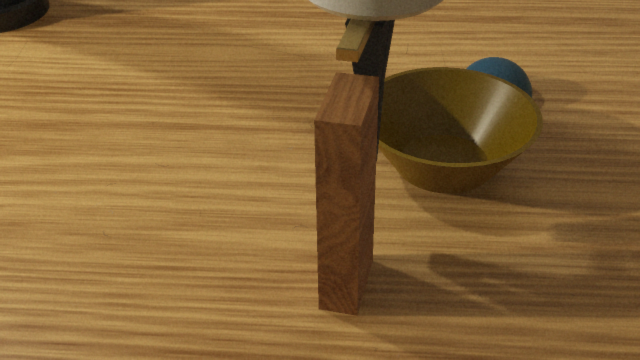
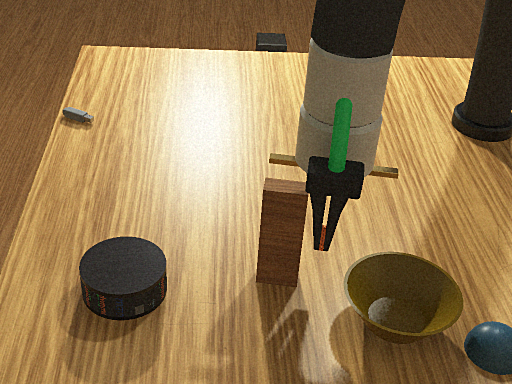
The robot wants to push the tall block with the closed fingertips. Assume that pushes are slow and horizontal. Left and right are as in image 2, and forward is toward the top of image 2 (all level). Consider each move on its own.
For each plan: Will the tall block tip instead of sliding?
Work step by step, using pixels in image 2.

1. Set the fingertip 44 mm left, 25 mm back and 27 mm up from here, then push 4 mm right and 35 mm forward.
Center of mass: (281, 234)
Path: (279, 243) to (283, 220)
The push is 77 mm up, and the edge of the base is 11 mm past the center of mass.
Tipping takes table friction over about 0.1, and most tables have more.
Answer: Yes

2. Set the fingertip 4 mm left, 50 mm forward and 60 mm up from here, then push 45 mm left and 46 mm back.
Center of mass: (281, 234)
Path: (320, 171) to (276, 196)
The push is 110 mm up, and the edge of the base is 12 mm past the center of mass.
Tipping takes table friction over about 0.1, and most tables have more.
Answer: Yes
